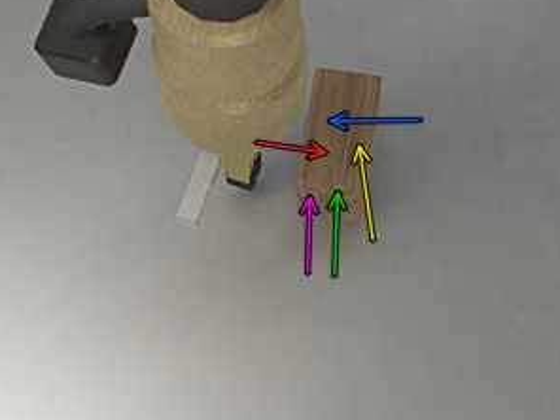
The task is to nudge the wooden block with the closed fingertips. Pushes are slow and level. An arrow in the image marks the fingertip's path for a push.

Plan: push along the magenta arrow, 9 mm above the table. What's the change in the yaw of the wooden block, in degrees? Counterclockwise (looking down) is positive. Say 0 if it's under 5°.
-12
